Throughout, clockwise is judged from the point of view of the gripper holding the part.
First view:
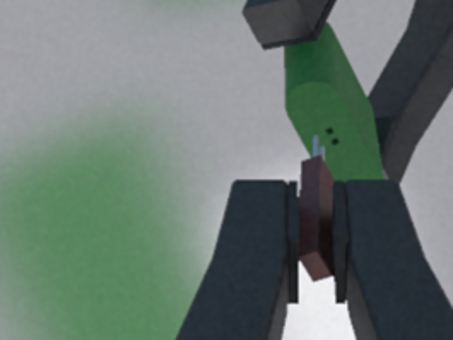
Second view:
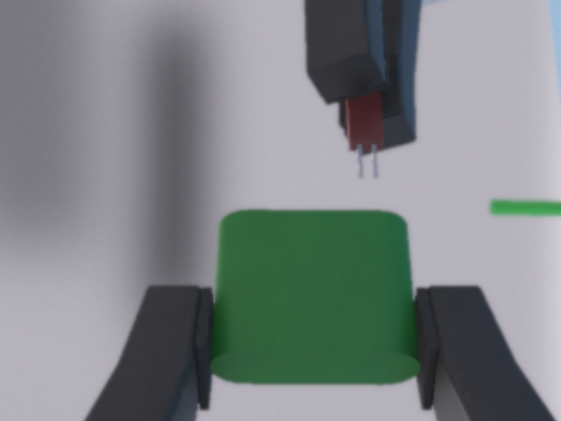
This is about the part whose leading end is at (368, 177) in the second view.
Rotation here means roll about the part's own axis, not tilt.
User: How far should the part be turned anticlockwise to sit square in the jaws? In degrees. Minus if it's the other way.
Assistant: -25
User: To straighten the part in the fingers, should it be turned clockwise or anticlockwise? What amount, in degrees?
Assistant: 25° clockwise
